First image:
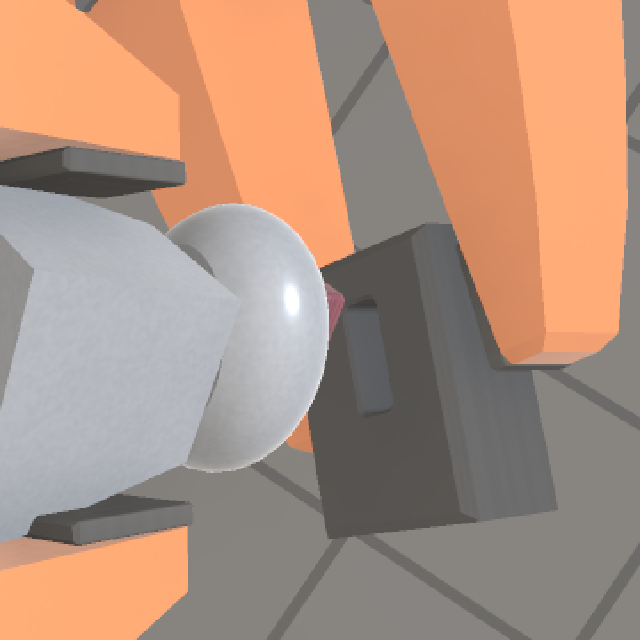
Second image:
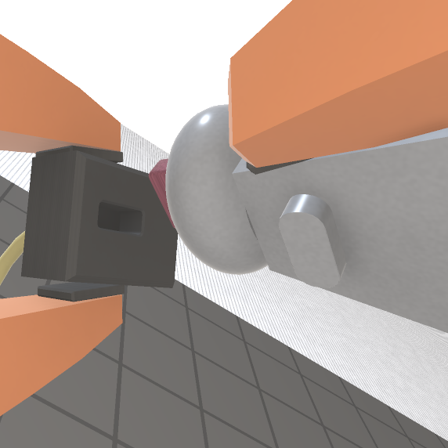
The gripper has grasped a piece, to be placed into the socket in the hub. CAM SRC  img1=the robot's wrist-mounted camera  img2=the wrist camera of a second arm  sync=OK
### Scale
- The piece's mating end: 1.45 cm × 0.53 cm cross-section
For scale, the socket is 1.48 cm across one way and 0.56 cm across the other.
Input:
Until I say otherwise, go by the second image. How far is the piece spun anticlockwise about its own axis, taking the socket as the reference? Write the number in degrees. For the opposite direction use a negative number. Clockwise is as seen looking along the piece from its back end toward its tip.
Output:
-43

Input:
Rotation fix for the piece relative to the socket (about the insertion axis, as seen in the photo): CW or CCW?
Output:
CCW

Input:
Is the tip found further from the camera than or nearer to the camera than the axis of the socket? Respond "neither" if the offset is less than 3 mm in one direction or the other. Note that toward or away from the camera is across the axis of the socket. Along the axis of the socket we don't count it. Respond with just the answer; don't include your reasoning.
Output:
neither

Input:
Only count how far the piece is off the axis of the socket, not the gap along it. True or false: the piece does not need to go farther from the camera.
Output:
False

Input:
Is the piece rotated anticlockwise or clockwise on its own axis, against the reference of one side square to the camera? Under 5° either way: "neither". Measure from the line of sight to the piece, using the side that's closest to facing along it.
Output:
anticlockwise

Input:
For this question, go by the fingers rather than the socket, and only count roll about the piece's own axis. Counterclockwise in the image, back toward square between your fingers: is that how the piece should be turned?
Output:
Yes

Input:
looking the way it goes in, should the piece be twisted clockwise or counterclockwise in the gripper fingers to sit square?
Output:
counterclockwise

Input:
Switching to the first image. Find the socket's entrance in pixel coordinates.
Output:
(366, 356)

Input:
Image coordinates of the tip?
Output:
(313, 338)

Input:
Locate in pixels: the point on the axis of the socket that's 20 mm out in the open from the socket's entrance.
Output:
(247, 360)

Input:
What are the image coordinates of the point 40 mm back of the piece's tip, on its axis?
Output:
(24, 344)

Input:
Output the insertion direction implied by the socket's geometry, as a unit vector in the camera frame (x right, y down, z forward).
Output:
[0.86, -0.04, 0.51]

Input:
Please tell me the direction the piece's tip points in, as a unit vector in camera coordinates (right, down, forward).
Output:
[0.86, -0.04, 0.51]

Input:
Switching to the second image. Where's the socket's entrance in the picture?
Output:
(122, 218)

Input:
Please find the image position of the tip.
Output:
(167, 195)

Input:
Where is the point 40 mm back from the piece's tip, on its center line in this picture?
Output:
(396, 182)

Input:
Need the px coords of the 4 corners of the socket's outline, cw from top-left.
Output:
(100, 201), (144, 211), (142, 235), (98, 227)

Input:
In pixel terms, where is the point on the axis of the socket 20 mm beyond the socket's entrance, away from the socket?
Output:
(201, 217)

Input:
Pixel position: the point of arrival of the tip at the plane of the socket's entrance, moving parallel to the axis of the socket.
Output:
(119, 198)

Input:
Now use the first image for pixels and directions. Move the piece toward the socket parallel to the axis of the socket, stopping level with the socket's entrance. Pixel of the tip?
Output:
(388, 336)
